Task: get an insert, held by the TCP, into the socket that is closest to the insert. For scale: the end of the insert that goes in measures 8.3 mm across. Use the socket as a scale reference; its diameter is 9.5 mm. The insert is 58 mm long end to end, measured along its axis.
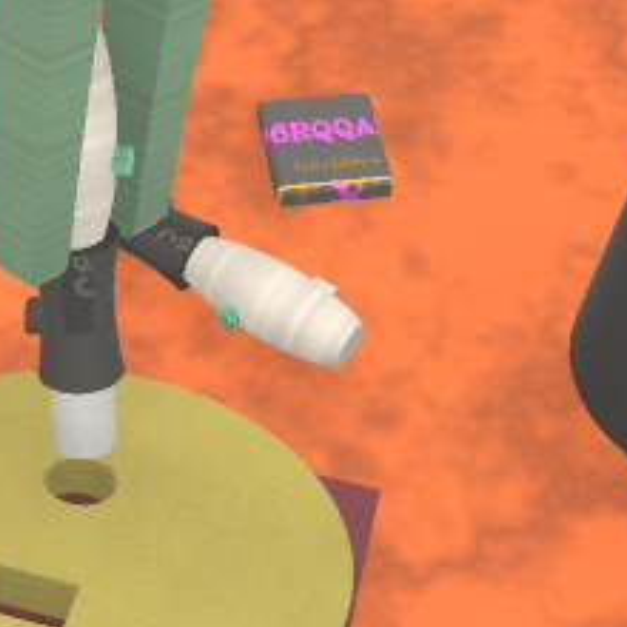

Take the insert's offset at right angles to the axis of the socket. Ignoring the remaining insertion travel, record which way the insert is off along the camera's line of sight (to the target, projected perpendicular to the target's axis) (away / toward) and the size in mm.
Away, 3 mm
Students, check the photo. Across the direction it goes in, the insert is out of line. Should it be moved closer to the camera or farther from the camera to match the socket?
Closer
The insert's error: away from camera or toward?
Away from the camera.
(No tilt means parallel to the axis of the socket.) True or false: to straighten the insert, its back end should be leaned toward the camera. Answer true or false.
true
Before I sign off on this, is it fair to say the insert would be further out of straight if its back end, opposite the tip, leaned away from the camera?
Yes
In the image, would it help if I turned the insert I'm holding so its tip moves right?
No
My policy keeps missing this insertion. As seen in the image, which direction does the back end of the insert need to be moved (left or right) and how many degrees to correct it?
Right, 8 degrees
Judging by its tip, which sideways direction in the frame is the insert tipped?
Right
